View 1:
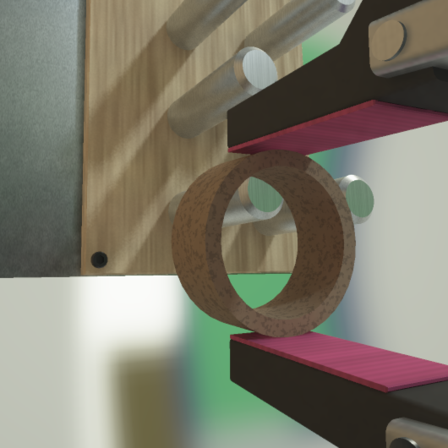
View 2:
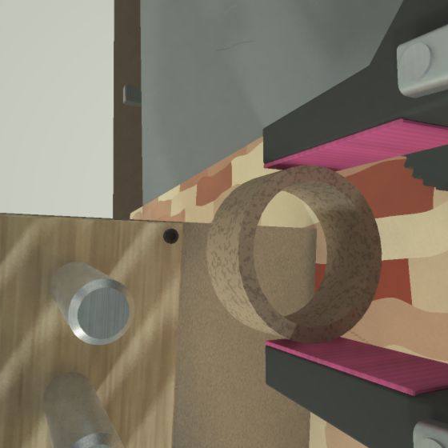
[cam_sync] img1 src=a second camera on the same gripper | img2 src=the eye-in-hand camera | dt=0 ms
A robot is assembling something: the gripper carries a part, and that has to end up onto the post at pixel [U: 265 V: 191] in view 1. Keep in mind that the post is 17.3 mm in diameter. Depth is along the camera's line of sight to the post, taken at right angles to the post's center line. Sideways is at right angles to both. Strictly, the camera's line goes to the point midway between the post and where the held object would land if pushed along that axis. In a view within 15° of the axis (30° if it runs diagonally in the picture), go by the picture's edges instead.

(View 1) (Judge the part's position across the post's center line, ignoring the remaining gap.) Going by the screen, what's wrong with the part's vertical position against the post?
It's low

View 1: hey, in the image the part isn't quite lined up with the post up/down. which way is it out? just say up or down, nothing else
down

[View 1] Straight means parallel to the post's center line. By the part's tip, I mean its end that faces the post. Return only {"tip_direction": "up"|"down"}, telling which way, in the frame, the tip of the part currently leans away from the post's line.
{"tip_direction": "up"}

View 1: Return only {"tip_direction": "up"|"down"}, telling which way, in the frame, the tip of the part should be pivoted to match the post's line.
{"tip_direction": "down"}

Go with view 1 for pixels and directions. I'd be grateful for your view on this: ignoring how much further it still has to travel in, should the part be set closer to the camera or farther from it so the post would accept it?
farther

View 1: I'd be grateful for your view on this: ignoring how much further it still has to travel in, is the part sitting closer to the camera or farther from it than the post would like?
closer
